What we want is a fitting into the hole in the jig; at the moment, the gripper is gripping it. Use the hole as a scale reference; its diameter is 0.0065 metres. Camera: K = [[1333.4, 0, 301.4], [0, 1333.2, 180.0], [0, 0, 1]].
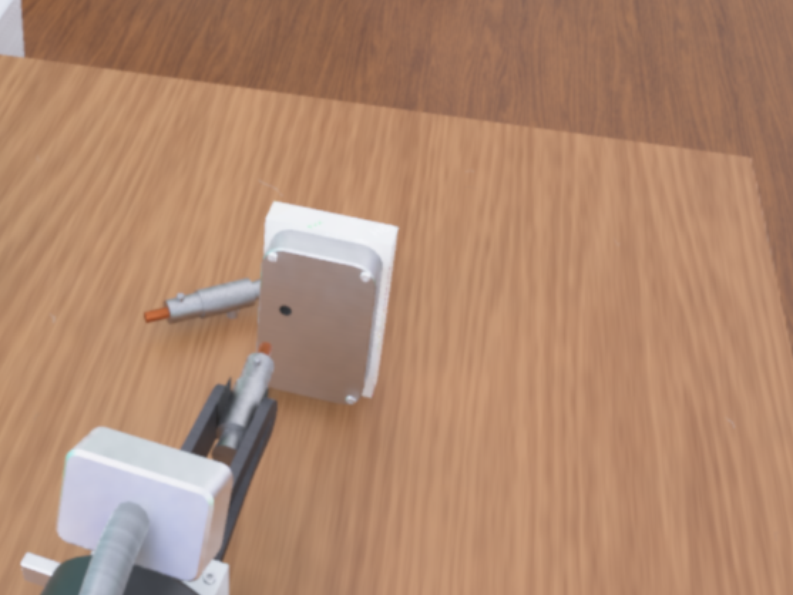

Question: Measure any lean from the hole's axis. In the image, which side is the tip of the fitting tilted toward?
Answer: Left
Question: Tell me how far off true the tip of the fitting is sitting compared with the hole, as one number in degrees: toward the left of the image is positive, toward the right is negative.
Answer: 1.7°
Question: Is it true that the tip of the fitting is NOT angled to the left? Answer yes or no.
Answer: no
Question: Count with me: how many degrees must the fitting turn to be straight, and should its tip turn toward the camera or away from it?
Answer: 2.0 degrees, toward the camera.
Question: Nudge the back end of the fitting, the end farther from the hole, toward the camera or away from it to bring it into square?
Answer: Away from it
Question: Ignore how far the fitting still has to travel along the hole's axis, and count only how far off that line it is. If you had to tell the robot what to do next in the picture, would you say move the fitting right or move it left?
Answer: I'd say move it right.
